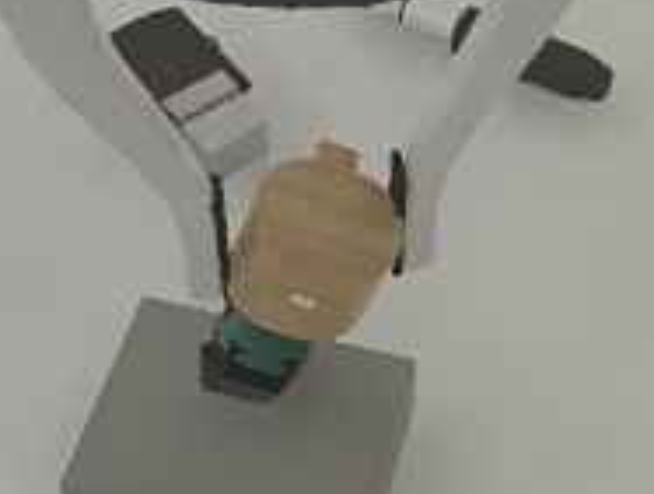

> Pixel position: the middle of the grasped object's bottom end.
x=253, y=365

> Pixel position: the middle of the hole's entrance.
x=244, y=373

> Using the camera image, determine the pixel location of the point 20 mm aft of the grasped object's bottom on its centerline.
x=284, y=306

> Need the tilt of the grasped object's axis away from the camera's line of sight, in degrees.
31

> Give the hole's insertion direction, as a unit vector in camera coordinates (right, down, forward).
[-0.07, 0.63, 0.77]

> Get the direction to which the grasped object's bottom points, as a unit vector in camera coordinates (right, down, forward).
[-0.35, 0.56, 0.75]

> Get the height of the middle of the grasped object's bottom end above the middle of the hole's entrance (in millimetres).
2.3

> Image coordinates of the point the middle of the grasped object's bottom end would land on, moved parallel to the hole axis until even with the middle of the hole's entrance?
x=254, y=372

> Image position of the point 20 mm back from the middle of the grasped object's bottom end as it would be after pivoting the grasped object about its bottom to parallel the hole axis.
x=248, y=298

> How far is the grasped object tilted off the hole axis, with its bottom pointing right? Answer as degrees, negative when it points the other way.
-16

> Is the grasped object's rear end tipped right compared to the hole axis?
Yes

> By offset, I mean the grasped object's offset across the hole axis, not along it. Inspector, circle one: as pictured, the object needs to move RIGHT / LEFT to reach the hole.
Left

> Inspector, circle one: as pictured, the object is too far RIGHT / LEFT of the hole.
Right

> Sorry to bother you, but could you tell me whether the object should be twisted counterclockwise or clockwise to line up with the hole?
Clockwise

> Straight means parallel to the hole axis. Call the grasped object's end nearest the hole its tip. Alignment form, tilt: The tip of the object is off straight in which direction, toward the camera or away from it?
The tip is off straight by 5° away from the camera.

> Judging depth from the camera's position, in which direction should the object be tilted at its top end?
Away from the camera's position
